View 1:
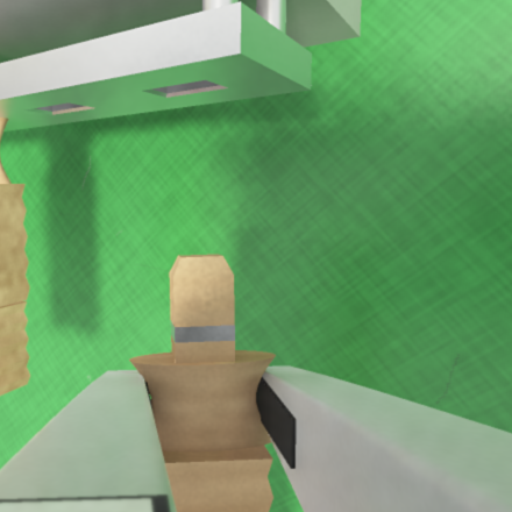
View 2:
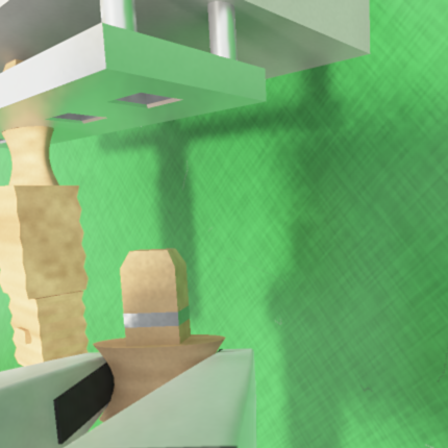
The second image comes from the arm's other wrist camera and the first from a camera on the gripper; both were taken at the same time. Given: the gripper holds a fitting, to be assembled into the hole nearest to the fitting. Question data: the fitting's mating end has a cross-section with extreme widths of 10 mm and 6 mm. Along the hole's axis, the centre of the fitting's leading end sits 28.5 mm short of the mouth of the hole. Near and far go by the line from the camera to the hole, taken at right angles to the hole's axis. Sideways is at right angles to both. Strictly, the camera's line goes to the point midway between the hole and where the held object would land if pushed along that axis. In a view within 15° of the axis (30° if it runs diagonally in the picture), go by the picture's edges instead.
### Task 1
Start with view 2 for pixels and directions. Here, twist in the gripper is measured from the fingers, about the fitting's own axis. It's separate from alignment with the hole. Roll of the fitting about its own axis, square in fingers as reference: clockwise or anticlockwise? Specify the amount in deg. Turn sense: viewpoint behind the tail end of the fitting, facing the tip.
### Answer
0°

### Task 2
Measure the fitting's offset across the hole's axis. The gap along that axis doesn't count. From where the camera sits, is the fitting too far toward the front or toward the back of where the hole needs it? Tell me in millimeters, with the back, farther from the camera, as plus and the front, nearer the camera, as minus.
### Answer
-6 mm

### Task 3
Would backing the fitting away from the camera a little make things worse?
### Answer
No

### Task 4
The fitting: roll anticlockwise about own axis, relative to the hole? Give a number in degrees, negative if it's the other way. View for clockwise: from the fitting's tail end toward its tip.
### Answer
-37

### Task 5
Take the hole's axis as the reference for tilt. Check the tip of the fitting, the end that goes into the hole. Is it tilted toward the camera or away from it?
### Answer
Away from it

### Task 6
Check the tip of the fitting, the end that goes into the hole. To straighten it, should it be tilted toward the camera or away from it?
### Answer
Toward the camera
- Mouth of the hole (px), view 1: (184, 89)
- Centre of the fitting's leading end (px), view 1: (200, 255)
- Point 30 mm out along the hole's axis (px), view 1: (185, 260)
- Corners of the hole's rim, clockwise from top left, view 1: (145, 90), (204, 81), (223, 88), (167, 96)
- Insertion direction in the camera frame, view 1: [-0.02, -0.99, -0.13]
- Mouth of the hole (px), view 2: (144, 100)
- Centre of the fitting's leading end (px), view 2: (153, 249)
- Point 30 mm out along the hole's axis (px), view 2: (156, 254)
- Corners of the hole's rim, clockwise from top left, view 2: (110, 102), (142, 93), (178, 99), (146, 107)
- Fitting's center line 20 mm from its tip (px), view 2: (160, 352)
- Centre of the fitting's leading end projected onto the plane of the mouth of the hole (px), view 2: (140, 94)
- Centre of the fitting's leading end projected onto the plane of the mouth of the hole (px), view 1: (199, 82)

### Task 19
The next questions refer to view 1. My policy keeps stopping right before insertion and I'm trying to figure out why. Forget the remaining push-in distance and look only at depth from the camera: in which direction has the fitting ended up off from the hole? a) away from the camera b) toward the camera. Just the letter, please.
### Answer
b

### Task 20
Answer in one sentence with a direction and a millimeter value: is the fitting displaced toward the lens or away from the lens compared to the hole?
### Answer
It is displaced 5 mm toward the lens.

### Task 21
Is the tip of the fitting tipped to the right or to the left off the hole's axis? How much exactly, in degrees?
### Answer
Left, 1°

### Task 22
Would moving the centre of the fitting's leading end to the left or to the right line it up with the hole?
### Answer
Left

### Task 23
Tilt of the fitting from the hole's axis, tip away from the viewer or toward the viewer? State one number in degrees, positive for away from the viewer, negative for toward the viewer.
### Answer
+2

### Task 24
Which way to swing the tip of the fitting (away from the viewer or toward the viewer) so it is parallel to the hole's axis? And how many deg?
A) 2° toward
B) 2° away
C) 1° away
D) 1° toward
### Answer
A
